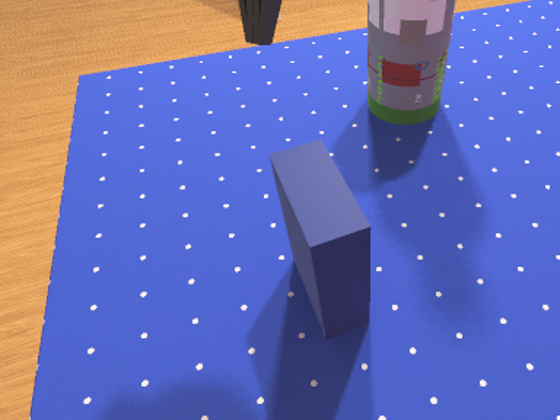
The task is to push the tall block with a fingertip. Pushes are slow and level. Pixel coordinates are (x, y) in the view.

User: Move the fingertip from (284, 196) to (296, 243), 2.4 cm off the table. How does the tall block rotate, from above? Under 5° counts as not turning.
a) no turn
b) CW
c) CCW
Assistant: c
